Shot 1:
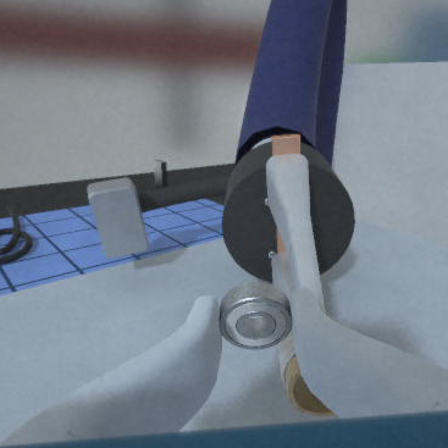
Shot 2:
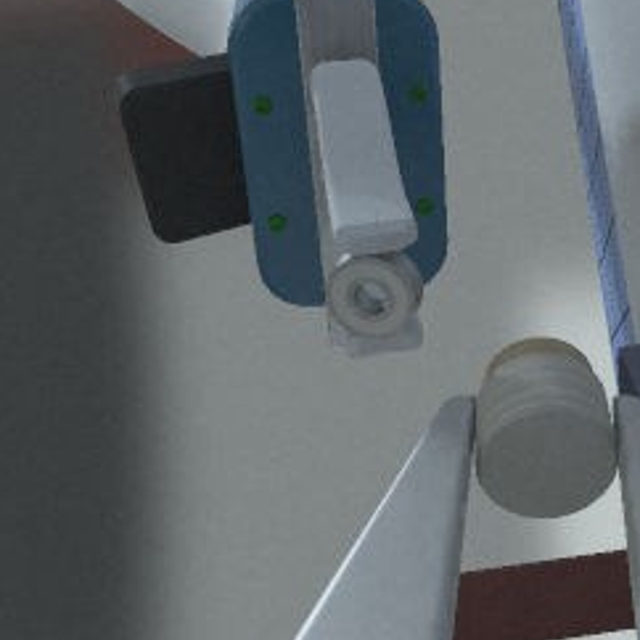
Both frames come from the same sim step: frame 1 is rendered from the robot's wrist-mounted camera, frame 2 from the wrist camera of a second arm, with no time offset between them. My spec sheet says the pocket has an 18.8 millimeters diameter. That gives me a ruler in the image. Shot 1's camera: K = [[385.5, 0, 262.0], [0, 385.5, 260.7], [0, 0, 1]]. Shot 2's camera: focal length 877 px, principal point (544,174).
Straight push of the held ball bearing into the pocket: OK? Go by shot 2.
Not yet. Swing the held ball bearing's back end 12° to the left, pivoting on its leading end. Move the held ball bearing 33 mm to the right and 16 mm away from the viewer. Then push it straight in.
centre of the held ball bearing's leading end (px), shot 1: (255,309)
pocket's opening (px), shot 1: (324,390)
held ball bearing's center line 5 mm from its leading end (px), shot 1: (255,322)
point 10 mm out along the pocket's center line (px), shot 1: (330,415)
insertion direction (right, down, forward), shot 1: [-0.02, -0.41, 0.91]
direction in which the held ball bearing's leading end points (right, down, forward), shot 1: [-0.05, -0.59, 0.81]
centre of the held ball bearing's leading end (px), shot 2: (370,299)
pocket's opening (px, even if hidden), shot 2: (538,383)
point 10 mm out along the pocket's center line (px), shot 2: (535,354)
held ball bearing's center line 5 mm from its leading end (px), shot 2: (378,286)
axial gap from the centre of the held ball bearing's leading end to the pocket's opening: 4 mm
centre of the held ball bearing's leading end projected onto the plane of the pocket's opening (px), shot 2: (367,309)
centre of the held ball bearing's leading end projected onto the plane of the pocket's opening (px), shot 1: (255,301)
